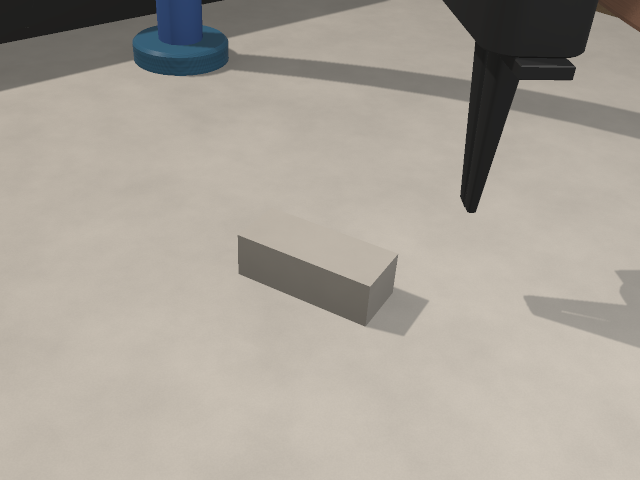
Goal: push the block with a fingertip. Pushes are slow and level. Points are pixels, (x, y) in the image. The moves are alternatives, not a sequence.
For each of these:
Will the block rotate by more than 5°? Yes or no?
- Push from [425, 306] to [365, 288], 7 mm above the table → No
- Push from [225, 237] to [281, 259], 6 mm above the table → No
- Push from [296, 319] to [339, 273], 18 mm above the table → Yes
